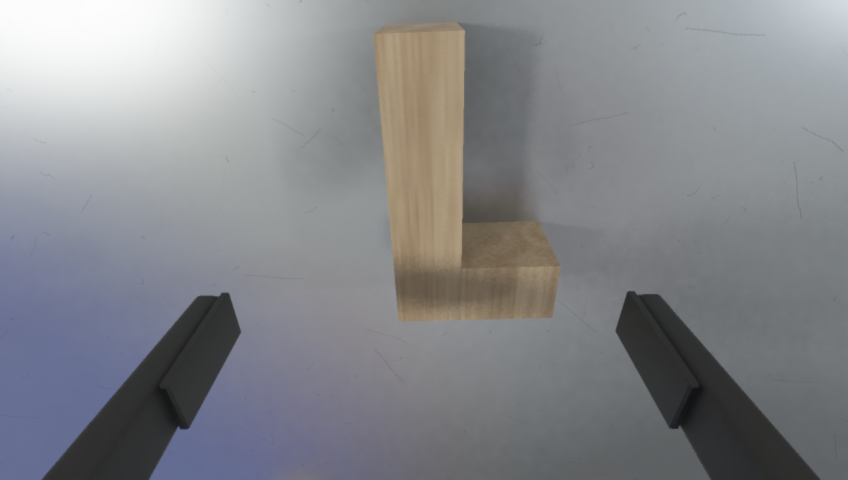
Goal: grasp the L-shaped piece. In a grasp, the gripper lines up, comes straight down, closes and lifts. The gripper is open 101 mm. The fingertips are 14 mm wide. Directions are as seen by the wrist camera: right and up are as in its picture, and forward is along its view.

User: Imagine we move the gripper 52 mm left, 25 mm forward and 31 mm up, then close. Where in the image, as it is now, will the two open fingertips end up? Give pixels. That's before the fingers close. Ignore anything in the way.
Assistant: [108, 203] and [420, 202]

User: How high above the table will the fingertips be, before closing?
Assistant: 16 mm

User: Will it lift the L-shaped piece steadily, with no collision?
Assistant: No
